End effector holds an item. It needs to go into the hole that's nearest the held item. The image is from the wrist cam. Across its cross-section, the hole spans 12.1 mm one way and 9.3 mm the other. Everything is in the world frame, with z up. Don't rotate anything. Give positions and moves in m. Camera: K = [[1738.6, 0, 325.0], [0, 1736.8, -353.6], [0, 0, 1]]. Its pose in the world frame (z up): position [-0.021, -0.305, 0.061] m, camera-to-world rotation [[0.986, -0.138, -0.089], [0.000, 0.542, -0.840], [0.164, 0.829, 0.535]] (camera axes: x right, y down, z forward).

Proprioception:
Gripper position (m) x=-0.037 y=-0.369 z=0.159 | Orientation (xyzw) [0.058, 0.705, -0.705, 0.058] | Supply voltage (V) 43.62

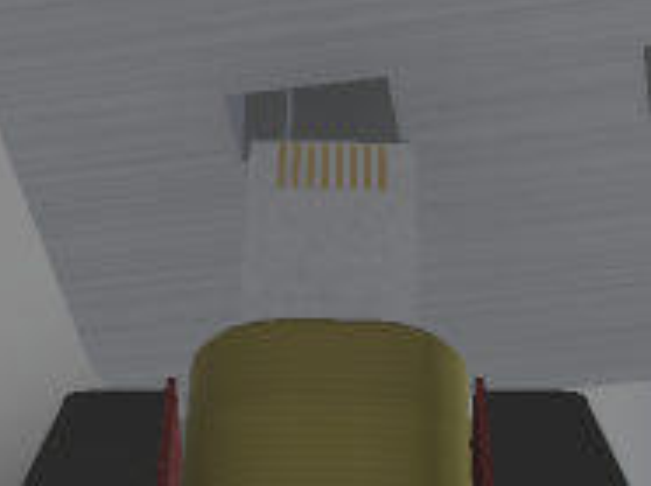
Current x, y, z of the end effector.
x=-0.037 y=-0.369 z=0.159
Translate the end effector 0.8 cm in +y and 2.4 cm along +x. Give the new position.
x=-0.013 y=-0.361 z=0.159
